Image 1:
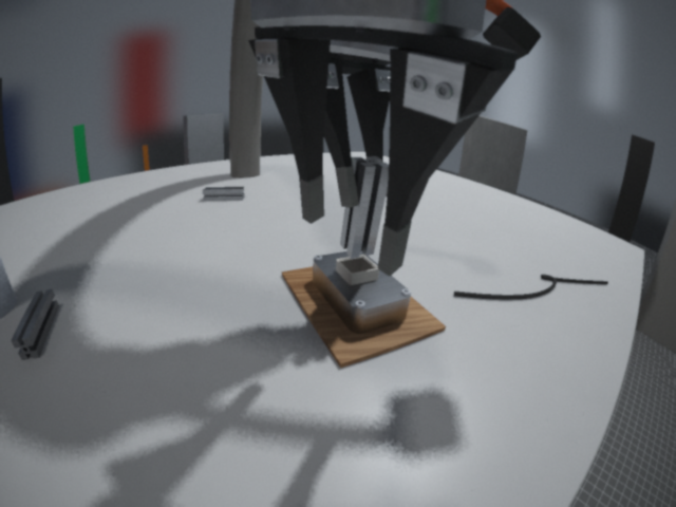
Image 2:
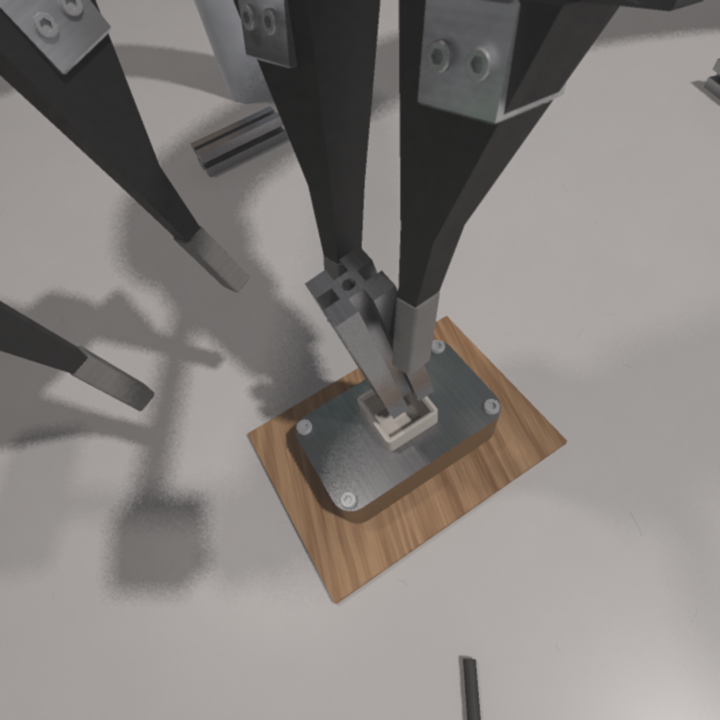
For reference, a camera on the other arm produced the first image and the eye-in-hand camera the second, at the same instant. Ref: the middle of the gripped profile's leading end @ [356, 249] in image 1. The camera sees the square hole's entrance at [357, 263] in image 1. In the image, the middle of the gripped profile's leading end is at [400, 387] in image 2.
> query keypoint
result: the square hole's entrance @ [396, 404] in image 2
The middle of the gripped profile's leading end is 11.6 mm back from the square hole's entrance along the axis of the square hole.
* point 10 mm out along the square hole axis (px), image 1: [358, 252]
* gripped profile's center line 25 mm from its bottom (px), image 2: [386, 360]
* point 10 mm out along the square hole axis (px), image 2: [395, 394]
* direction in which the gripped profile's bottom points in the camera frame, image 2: [0.28, 0.46, 0.84]
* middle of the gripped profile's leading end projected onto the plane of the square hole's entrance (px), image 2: [401, 400]
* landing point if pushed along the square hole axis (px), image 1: [355, 262]
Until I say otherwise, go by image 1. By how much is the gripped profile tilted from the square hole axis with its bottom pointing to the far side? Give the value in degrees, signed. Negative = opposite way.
9
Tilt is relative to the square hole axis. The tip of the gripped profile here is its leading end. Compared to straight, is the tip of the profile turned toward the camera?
No
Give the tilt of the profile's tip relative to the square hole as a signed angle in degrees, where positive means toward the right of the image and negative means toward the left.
-4°
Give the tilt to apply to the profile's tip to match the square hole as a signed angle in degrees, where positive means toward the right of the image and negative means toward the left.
+4°
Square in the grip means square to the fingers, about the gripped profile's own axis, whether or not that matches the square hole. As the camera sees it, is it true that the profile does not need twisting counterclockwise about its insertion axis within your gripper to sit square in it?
No
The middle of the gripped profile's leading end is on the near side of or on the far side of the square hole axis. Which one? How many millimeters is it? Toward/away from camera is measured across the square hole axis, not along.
2.3 mm to the far side
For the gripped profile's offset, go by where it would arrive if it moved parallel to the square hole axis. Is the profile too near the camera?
No
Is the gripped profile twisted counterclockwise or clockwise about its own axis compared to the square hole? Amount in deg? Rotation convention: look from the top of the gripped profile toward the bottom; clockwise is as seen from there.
1° clockwise
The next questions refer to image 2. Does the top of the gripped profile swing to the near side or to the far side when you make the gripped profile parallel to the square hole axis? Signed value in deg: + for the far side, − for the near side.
3
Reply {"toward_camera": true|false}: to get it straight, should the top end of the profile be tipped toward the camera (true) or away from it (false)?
{"toward_camera": false}
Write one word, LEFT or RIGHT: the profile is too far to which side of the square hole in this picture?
RIGHT
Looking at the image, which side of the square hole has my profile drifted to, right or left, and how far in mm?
Right, 2.4 mm
